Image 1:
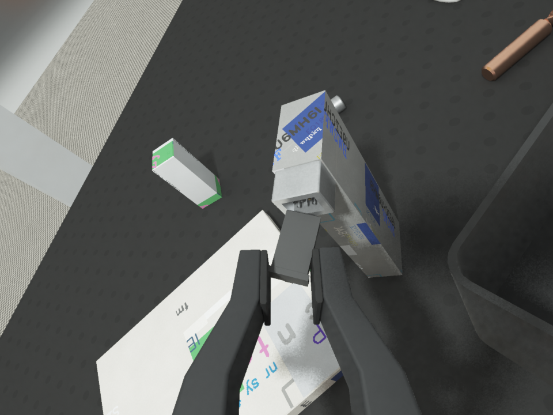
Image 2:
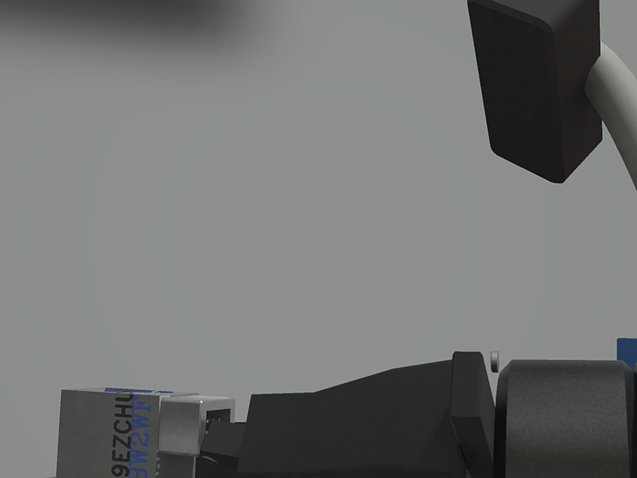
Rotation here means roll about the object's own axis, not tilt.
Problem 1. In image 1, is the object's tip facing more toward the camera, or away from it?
away
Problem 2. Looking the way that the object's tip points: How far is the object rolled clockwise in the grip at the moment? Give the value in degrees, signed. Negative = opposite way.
-2
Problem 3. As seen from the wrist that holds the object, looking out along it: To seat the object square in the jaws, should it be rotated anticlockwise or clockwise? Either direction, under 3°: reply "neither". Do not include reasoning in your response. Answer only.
neither
